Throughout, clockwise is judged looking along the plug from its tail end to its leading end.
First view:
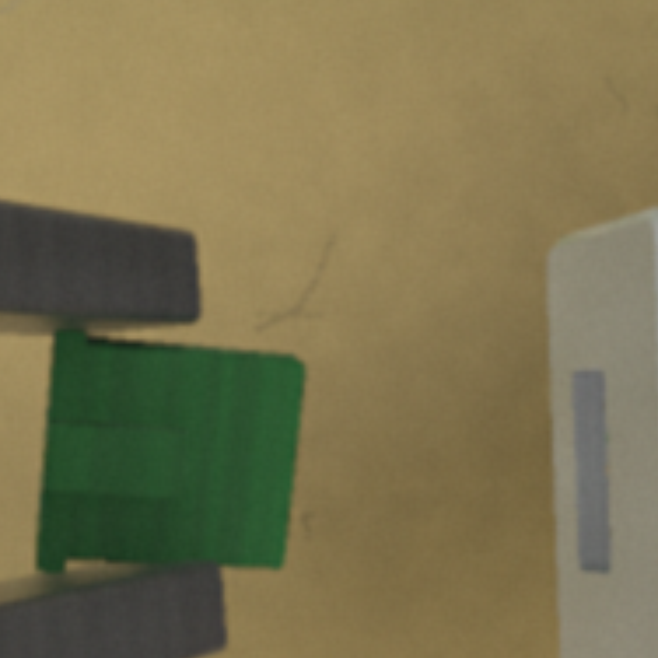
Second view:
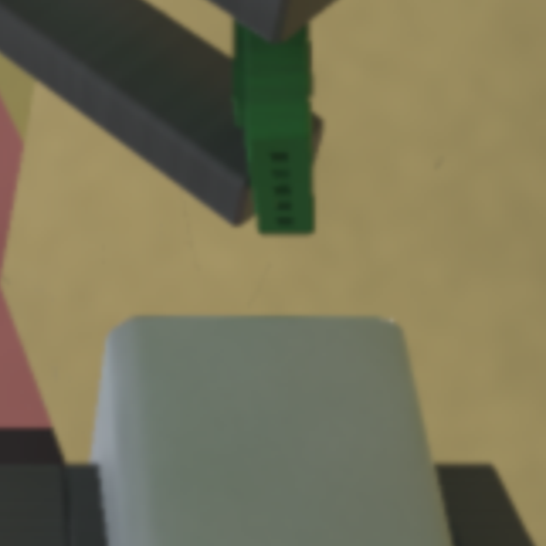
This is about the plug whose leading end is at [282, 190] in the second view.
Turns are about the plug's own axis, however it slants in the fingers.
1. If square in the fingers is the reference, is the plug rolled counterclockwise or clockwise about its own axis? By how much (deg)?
Clockwise, 12°
